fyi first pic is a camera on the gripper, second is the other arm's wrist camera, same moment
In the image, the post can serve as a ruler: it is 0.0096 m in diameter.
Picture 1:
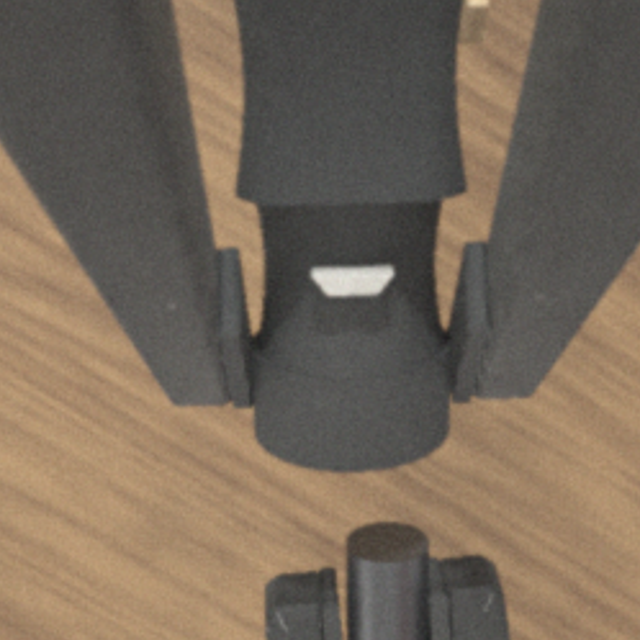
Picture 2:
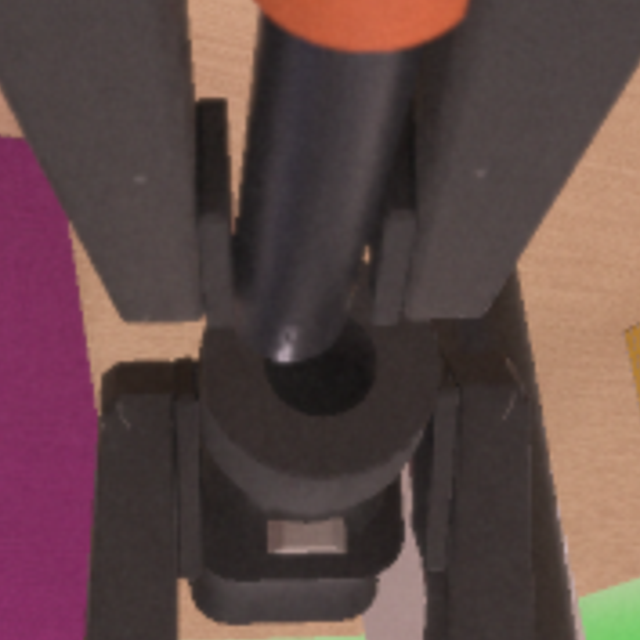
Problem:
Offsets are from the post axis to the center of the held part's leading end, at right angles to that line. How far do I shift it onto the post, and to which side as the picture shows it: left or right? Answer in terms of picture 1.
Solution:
3.9 mm to the right
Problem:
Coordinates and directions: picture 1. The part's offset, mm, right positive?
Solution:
-3.9 mm
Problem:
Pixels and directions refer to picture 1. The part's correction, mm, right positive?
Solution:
3.9 mm
